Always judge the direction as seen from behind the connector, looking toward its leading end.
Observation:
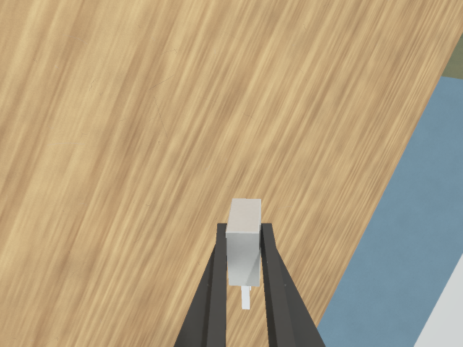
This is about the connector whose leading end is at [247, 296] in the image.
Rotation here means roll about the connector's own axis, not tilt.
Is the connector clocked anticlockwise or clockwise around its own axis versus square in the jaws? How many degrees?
clockwise, 6 deg
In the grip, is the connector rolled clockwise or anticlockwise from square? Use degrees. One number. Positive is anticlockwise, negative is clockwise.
-6
